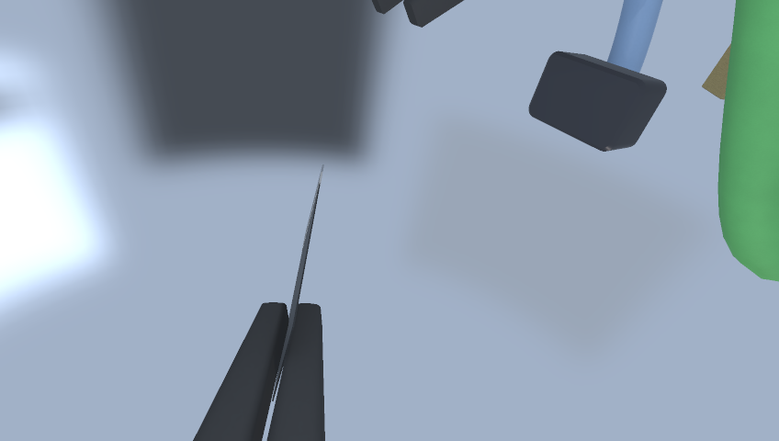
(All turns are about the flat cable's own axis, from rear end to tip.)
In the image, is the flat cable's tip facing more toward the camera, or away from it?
away
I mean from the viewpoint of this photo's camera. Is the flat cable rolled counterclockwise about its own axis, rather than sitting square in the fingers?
no
